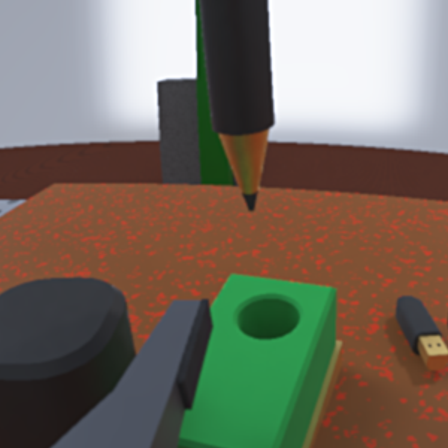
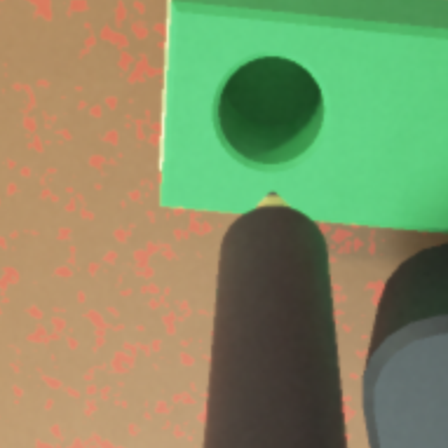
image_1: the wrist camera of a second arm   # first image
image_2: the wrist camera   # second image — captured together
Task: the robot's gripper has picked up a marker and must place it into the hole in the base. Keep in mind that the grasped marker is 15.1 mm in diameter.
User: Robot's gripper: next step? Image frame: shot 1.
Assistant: Move the marker 1.7 mm right. Then slide it straight in.
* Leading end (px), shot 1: [251, 210]
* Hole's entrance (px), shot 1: [268, 315]
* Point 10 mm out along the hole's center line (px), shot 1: [265, 288]
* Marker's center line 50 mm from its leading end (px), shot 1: [235, 15]
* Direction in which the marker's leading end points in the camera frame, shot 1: [0.02, 0.76, 0.64]
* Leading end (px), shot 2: [273, 195]
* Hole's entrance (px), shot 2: [271, 113]
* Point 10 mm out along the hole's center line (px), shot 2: [271, 131]
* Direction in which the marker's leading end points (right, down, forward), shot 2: [0.02, -0.60, 0.80]
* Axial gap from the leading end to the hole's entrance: 35.6 mm
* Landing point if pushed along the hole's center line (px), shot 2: [272, 123]
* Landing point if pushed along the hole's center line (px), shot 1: [262, 315]
